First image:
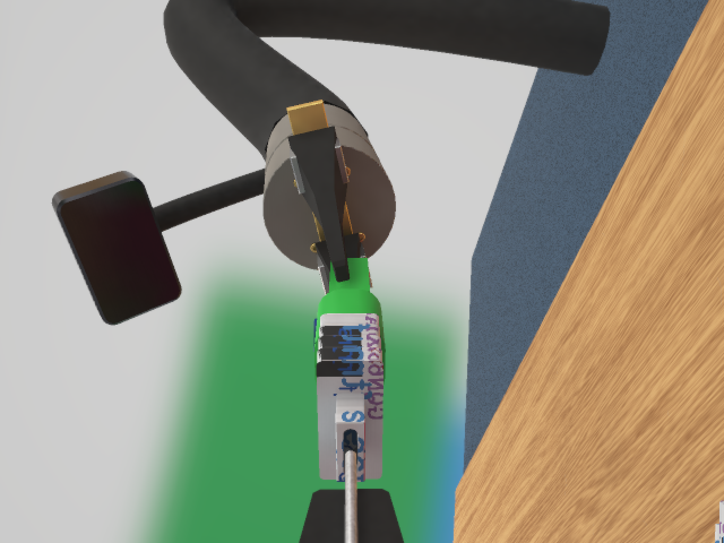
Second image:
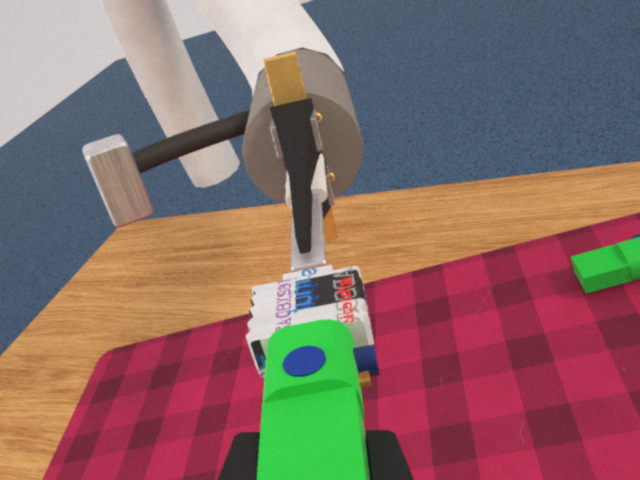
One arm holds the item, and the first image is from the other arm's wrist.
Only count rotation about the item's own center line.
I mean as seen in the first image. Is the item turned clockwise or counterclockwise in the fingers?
clockwise

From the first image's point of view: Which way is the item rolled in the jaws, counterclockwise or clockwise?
clockwise

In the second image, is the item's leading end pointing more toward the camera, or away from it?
away

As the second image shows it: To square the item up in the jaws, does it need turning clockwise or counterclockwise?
clockwise

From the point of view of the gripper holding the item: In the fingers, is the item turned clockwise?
no
